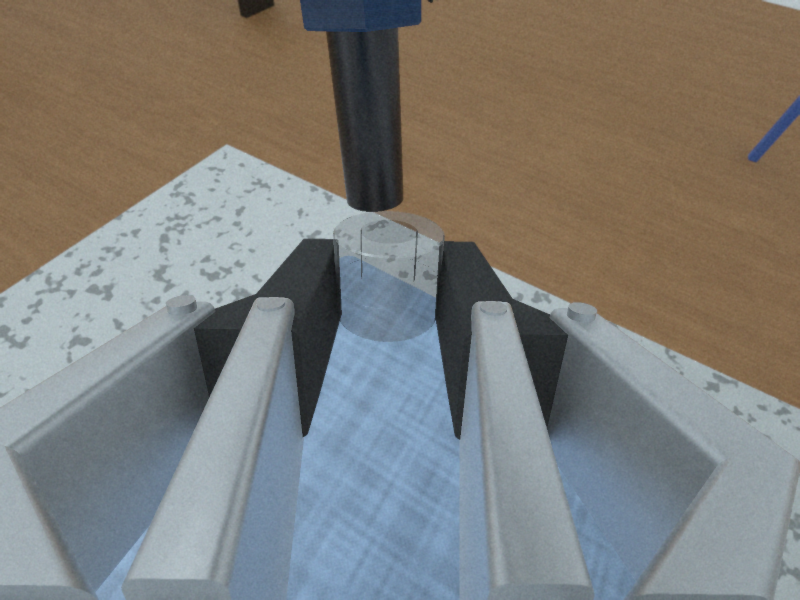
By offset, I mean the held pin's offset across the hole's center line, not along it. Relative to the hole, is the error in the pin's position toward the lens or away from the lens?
Away from the lens
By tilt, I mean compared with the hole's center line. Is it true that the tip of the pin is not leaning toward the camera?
Yes
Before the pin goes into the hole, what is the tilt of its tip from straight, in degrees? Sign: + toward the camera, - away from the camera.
-6°
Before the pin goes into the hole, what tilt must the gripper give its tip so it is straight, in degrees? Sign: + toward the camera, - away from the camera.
+6°
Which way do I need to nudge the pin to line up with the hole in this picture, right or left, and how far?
Right, 3.5 mm
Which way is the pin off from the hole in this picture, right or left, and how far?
Left, 3.5 mm
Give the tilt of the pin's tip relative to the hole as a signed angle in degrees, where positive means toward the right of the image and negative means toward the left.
+4°
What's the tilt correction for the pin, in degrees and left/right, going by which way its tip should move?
4° left
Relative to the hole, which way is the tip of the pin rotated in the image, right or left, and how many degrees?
Right, 4 degrees
